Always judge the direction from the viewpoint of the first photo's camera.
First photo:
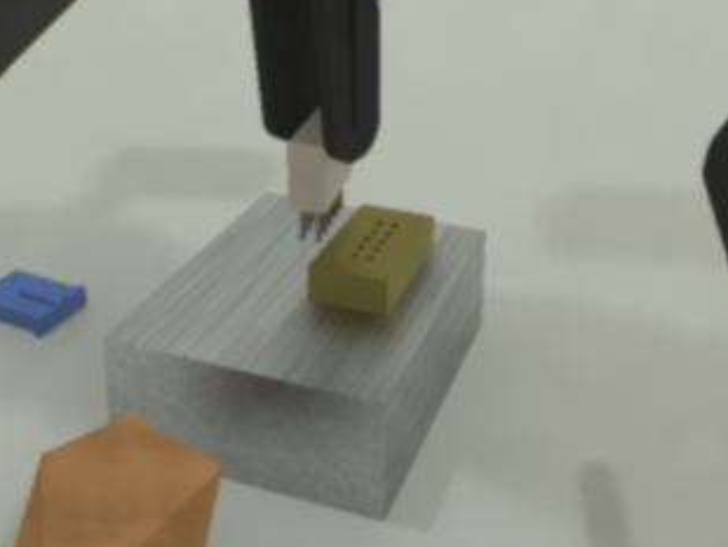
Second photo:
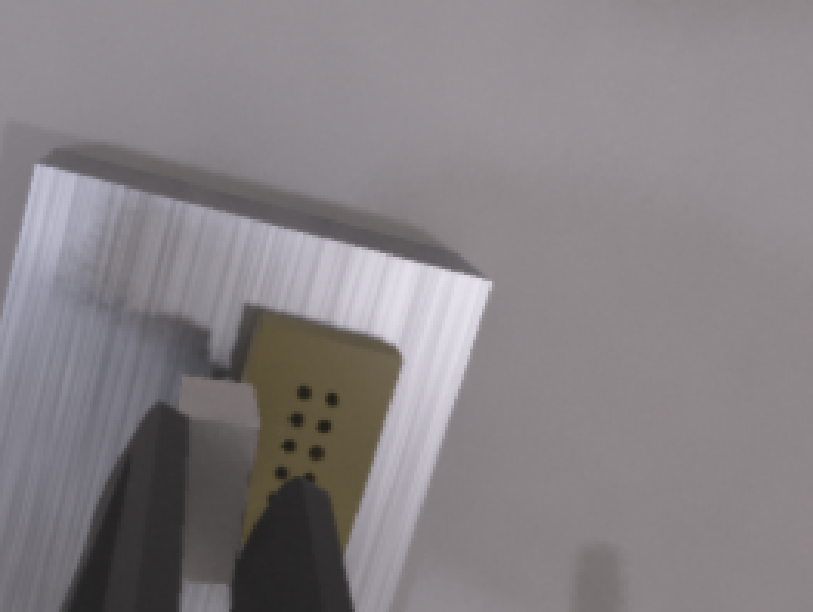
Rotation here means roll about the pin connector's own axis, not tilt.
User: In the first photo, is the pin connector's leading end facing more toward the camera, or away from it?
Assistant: Away

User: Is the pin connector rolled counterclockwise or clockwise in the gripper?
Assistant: Counterclockwise

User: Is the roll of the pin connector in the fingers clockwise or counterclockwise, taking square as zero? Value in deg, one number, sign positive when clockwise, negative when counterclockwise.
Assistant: -21.9
